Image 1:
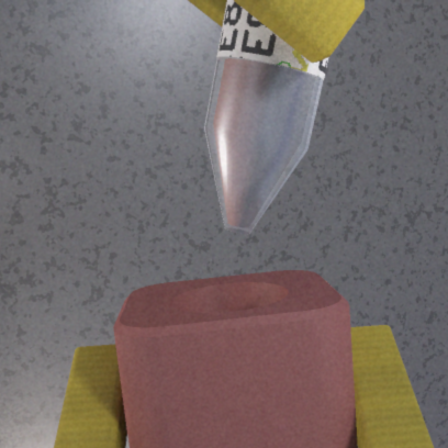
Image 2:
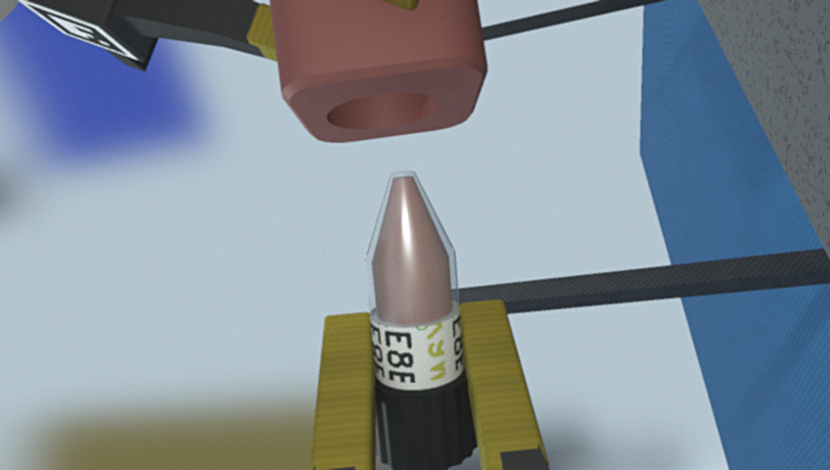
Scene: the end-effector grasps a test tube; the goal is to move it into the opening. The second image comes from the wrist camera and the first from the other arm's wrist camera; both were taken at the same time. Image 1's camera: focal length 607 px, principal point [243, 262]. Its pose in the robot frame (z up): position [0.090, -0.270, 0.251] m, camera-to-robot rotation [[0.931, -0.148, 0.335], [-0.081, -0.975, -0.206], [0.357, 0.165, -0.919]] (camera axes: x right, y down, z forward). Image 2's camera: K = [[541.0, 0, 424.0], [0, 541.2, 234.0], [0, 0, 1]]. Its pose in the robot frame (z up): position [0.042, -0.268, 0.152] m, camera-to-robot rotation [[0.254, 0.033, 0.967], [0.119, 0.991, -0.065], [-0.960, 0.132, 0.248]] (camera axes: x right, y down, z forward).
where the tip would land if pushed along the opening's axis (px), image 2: [394, 115]
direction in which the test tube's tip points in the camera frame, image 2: [-0.08, -0.97, -0.21]
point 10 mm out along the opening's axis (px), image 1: [222, 223]
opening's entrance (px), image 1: [229, 296]
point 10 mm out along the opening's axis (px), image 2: [392, 180]
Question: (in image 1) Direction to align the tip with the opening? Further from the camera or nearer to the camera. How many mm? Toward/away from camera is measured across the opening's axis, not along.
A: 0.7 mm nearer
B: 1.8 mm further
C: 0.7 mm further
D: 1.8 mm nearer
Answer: D
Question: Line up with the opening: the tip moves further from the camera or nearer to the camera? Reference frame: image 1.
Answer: nearer
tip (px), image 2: [402, 172]
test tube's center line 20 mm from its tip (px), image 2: [413, 300]
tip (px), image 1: [237, 230]
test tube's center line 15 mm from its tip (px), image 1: [259, 120]
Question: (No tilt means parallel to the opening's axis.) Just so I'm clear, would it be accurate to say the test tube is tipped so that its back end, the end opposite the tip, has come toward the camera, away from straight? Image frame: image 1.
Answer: Yes
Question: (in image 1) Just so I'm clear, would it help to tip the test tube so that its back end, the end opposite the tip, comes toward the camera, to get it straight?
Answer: No
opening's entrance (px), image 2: [382, 112]
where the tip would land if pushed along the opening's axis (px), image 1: [243, 291]
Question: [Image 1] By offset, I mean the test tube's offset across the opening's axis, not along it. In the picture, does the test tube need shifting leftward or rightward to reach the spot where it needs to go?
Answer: It needs shifting leftward.
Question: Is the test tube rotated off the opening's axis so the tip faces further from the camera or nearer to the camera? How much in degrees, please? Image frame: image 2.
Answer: 16° nearer
